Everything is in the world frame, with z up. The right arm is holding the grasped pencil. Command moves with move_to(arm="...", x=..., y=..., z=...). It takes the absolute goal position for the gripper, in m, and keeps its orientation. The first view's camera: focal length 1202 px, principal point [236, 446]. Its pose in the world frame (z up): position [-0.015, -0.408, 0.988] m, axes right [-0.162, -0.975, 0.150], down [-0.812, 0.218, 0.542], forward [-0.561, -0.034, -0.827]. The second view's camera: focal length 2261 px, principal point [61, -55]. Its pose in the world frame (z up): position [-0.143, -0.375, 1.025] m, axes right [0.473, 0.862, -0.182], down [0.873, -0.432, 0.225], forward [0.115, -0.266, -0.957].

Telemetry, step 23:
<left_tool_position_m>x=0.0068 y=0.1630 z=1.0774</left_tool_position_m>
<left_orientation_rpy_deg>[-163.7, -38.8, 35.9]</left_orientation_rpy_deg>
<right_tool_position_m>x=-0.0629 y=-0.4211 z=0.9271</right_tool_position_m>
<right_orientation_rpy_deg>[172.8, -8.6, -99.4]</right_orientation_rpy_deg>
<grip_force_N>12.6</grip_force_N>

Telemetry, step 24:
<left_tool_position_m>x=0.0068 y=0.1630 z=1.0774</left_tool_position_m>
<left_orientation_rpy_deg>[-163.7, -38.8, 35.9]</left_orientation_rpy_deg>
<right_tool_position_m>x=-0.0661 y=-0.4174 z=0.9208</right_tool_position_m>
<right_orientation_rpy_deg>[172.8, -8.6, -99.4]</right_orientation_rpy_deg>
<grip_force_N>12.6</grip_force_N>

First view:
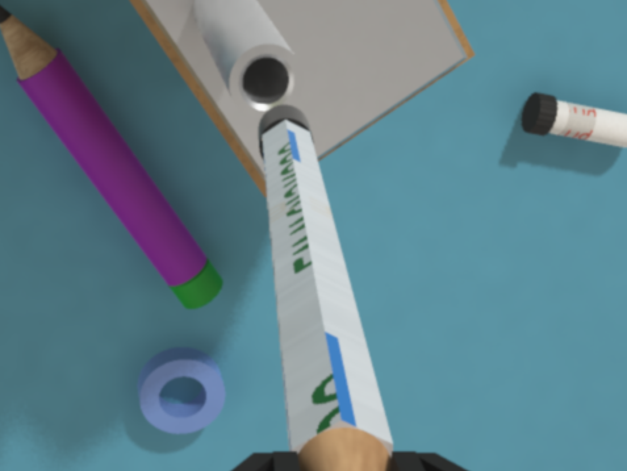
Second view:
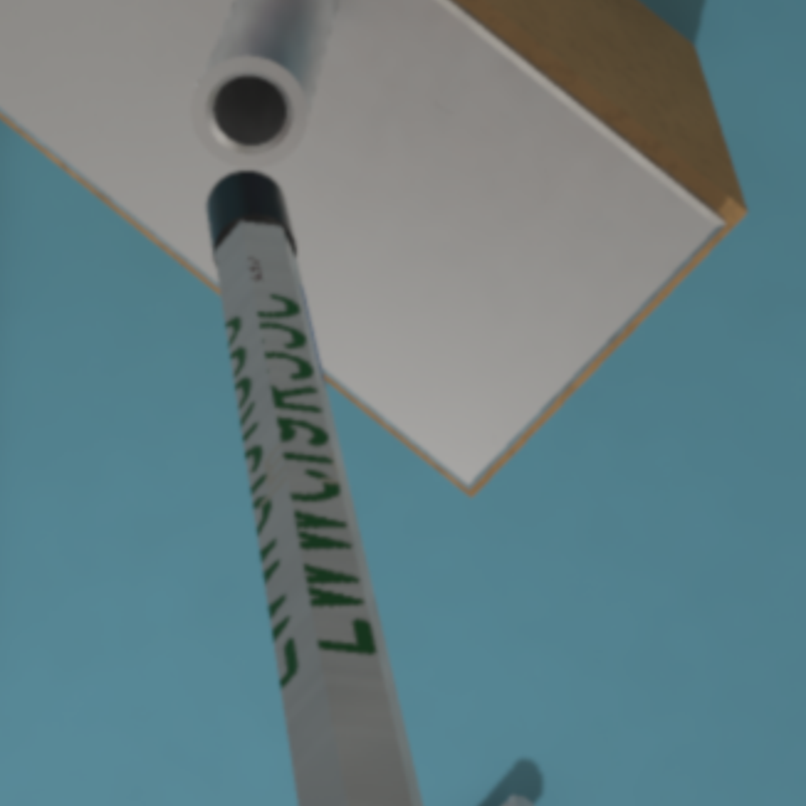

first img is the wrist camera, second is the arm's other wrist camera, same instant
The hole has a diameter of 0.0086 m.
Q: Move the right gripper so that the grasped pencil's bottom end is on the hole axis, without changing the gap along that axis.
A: move_to(arm="right", x=-0.0678, y=-0.4196, z=0.9208)

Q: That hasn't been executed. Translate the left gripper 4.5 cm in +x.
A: move_to(arm="left", x=0.0518, y=0.1630, z=1.0774)
